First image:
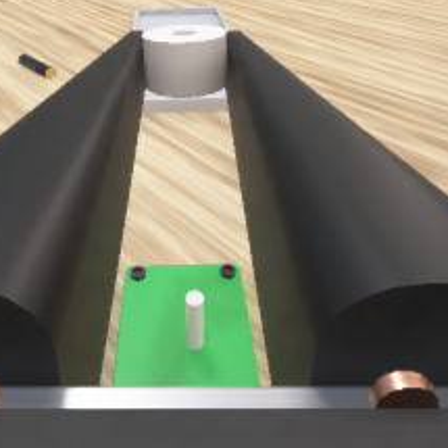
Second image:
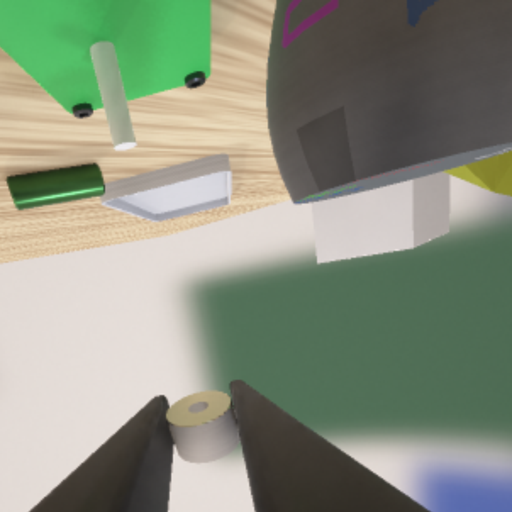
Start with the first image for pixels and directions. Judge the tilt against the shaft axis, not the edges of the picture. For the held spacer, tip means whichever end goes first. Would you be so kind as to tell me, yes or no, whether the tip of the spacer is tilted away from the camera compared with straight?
No
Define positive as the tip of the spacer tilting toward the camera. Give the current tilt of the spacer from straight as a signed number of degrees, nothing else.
7
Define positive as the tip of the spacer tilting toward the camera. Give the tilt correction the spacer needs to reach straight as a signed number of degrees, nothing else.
-7
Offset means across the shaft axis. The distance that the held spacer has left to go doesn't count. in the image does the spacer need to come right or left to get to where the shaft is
right
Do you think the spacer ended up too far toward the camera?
No
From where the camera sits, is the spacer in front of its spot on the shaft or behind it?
behind
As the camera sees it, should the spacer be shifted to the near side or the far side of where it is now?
the near side
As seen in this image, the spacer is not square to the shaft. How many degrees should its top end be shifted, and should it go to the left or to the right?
2 degrees, to the right
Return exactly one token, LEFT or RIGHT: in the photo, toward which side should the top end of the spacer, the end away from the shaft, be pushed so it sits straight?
RIGHT
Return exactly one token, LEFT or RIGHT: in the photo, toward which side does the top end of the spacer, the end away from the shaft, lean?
LEFT
